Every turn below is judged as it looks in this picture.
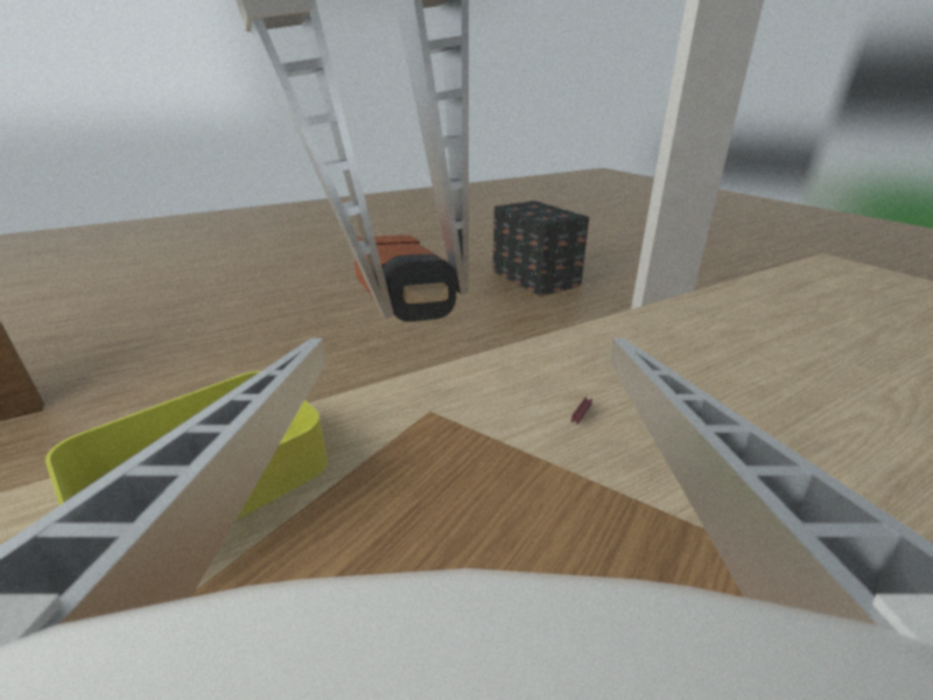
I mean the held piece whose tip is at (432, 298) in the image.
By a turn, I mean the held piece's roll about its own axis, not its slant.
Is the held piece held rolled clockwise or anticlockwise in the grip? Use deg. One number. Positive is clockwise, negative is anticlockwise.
+12

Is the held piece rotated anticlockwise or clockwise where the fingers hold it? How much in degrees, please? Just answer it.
Clockwise, 12°
